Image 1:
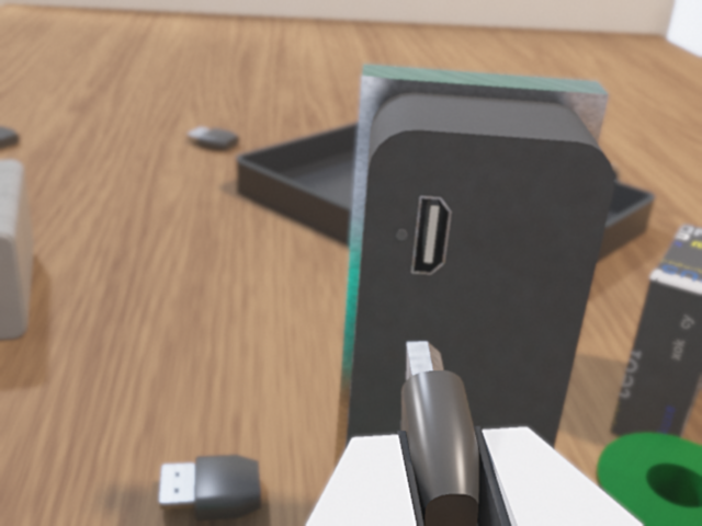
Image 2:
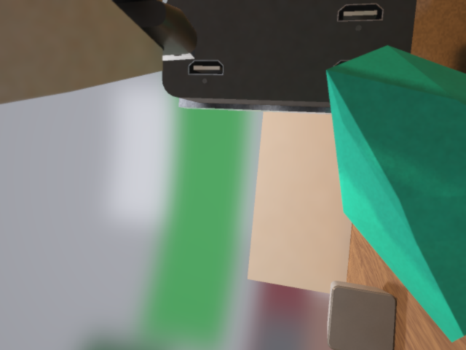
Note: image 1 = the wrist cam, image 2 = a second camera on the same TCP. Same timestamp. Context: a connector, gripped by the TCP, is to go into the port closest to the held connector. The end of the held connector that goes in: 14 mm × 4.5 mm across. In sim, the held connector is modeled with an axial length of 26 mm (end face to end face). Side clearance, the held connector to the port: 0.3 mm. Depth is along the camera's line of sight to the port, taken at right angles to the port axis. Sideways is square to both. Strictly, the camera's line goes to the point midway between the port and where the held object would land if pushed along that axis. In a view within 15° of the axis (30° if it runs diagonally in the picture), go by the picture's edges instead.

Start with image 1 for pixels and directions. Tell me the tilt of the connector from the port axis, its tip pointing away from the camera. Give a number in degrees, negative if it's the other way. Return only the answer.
-7.8

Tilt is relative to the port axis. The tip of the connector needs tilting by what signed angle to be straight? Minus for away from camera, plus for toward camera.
-7.8°

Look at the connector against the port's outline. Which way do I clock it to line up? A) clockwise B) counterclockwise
A

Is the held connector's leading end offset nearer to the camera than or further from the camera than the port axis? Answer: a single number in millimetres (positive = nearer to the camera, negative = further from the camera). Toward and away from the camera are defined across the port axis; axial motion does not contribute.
-3.5

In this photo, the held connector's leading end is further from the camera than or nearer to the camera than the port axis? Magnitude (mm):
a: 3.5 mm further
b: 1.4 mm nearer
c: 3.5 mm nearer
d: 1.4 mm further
a

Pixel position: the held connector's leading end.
(422, 379)

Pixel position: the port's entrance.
(431, 236)

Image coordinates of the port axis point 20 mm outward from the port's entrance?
(437, 291)

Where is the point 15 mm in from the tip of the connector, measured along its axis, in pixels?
(436, 461)

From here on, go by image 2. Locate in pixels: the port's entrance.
(205, 67)

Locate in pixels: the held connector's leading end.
(172, 52)

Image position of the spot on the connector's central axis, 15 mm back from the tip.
(153, 34)

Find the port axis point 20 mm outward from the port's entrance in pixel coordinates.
(185, 56)

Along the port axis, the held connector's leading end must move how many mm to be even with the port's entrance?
38.3 mm

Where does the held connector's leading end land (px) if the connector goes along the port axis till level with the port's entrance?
(214, 74)

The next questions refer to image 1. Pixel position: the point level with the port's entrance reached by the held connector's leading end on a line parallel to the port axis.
(414, 255)
